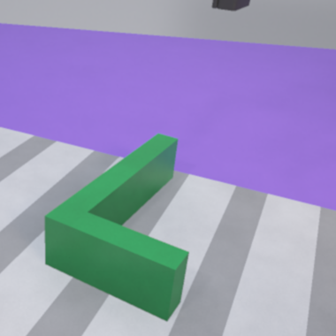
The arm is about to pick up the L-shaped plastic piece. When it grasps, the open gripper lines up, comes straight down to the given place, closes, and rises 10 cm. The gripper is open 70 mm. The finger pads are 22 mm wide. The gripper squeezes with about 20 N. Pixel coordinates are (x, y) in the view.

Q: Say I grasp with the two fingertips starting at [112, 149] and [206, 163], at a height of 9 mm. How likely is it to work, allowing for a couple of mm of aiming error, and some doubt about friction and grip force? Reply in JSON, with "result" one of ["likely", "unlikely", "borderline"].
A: {"result": "unlikely"}
